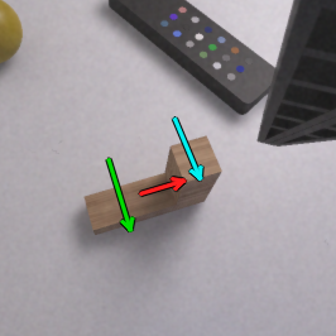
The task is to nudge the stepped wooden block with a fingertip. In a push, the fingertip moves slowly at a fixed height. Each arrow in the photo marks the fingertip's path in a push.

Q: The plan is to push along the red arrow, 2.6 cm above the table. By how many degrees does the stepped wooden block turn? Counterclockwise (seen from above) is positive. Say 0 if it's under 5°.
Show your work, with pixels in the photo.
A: The push goes from (141, 193) to (183, 180).
In the photo, it goes mostly right.
The center of mass is at (165, 187).
The push's line passes through the center of mass.
Pushing right, through the center of mass, slides it with almost no turn.
Answer: 0
